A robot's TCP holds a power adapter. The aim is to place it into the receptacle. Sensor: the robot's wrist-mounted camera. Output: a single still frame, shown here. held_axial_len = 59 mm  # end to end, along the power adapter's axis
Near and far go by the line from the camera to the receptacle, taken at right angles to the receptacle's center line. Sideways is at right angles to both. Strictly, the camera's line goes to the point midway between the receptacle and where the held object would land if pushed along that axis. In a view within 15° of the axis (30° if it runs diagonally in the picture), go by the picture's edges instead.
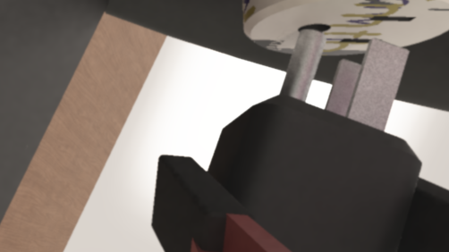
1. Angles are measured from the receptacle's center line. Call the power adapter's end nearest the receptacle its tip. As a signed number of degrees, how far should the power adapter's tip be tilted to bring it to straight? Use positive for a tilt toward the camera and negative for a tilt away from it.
+9°
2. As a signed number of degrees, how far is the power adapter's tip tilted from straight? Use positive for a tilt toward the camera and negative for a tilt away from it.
-9°
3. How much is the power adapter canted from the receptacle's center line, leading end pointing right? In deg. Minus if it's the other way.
18
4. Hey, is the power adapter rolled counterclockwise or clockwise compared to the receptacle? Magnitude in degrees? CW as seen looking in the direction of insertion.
0°
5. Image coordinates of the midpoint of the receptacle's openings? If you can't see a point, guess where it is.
(346, 29)
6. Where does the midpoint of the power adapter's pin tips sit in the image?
(345, 44)
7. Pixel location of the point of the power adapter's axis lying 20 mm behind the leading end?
(312, 146)
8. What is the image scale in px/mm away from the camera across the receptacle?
1.7
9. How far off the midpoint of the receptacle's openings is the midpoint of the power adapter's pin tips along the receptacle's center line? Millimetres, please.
3 mm
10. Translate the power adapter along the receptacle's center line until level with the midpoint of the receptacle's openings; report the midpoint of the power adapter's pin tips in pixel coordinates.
(344, 29)
